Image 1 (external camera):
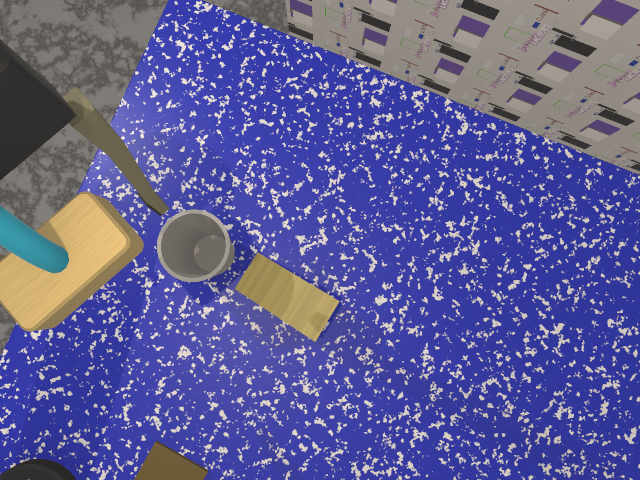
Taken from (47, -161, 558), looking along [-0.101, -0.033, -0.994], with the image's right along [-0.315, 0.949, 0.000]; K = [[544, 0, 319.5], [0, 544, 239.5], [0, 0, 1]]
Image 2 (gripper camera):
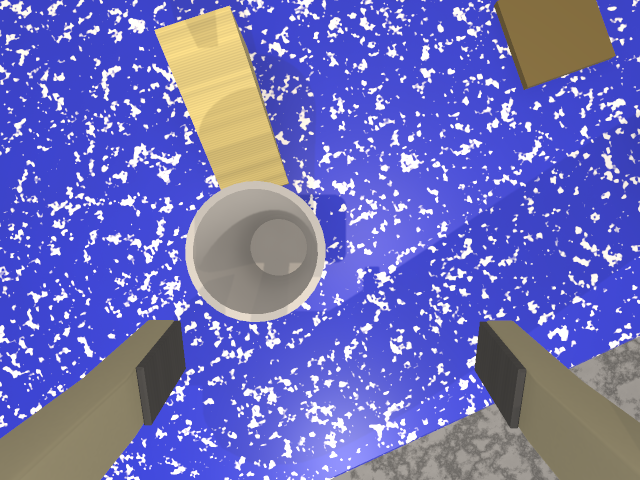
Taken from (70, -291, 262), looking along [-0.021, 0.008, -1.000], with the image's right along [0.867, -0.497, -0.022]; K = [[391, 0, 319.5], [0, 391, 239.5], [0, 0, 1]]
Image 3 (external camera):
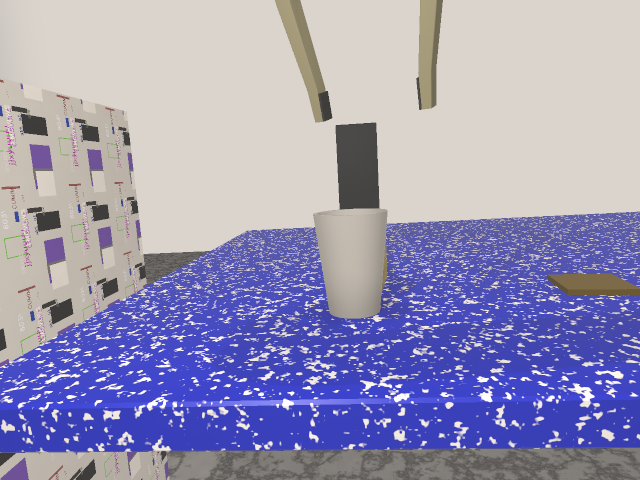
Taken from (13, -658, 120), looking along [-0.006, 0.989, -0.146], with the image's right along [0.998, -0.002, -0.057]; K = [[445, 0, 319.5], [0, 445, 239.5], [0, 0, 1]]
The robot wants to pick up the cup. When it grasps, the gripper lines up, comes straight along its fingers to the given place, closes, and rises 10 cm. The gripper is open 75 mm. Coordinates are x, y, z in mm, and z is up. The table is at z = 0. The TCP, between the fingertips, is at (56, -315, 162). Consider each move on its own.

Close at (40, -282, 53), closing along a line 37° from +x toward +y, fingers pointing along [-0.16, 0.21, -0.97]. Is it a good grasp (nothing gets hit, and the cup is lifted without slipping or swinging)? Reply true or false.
true

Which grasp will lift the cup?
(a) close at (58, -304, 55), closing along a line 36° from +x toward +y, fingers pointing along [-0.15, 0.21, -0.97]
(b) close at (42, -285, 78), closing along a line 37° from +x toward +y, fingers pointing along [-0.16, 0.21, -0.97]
(b)

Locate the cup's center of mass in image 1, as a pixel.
(204, 250)

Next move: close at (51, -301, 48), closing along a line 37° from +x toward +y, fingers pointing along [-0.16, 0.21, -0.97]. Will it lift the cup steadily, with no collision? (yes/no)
no

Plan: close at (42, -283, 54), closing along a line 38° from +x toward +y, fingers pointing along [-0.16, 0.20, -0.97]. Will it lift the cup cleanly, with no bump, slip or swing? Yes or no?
Yes

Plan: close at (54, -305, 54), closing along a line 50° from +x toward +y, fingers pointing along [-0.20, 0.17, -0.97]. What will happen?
A finger catches its edge, and pushes it aside.

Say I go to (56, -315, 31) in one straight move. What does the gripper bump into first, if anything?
The cup

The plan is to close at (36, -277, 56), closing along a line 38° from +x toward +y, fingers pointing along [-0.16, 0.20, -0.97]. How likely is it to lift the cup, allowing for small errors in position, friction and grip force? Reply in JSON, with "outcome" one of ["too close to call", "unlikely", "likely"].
{"outcome": "likely"}

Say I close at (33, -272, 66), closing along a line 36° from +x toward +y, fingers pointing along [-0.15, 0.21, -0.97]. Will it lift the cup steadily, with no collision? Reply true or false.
true

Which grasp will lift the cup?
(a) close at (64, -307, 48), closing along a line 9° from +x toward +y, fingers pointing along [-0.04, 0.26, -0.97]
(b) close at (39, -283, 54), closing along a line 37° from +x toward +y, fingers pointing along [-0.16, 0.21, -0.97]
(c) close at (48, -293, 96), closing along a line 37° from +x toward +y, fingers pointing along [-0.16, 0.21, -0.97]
(b)

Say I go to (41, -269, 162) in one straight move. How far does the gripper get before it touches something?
All the way
